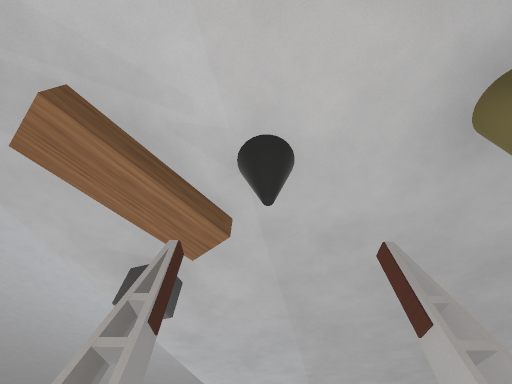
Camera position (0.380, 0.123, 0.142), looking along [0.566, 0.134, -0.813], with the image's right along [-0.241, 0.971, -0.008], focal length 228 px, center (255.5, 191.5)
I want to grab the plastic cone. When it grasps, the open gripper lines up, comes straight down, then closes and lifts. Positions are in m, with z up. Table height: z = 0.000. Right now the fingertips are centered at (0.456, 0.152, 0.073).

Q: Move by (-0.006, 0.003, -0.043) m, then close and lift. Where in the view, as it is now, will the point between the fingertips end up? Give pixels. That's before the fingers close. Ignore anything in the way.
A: (282, 185)

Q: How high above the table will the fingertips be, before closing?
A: 0.029 m

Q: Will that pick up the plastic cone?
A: Yes.

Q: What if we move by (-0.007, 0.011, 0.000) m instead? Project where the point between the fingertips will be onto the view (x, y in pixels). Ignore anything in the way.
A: (308, 241)

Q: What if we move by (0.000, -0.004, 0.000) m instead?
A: (271, 246)

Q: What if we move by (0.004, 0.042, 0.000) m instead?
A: (360, 267)

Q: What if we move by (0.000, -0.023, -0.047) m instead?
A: (237, 181)

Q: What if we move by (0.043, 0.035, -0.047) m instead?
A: (302, 243)
